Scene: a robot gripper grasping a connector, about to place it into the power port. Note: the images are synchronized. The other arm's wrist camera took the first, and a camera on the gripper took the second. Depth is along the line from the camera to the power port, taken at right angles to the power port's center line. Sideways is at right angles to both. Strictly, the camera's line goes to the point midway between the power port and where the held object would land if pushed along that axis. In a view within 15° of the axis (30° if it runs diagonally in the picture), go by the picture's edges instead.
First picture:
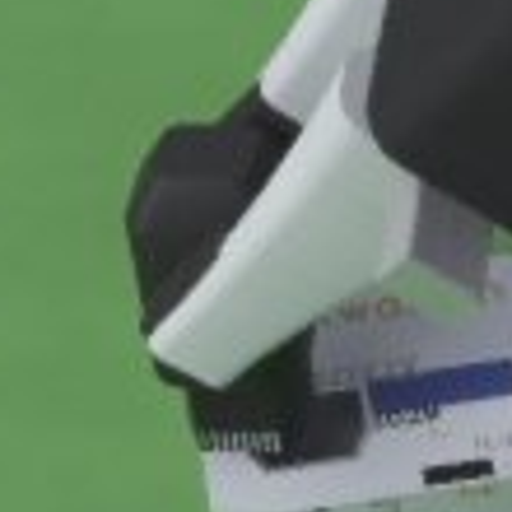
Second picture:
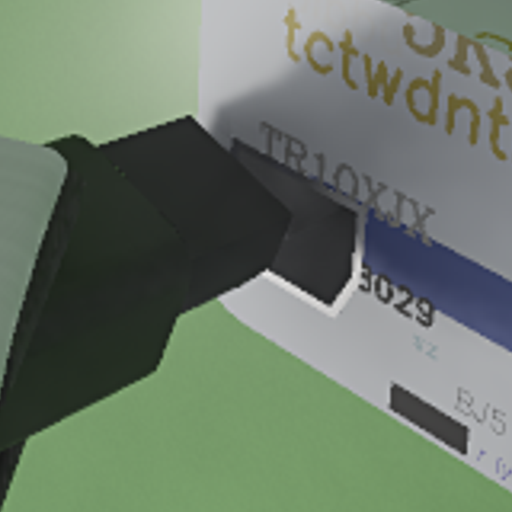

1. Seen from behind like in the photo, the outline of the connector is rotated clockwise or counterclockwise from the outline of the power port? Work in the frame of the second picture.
clockwise
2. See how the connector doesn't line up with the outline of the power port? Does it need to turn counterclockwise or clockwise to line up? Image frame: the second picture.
counterclockwise
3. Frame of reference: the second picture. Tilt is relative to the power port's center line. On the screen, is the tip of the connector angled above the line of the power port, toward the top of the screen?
No
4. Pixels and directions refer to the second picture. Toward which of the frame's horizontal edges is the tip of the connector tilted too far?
Toward the bottom edge
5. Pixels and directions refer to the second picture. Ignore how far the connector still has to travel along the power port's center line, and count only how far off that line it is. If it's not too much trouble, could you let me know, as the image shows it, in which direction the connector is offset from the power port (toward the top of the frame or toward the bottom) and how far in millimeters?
Toward the top of the frame, 5 mm
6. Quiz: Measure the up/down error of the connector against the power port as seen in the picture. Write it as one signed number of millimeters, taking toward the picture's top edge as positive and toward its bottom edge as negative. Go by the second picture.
+5 mm
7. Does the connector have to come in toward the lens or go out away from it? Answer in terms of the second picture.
in
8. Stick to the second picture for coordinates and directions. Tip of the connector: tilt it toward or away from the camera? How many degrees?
Toward, 2.5°
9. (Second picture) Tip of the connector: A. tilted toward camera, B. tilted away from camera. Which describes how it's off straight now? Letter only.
B
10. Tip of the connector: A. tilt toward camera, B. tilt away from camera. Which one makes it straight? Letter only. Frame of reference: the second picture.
A
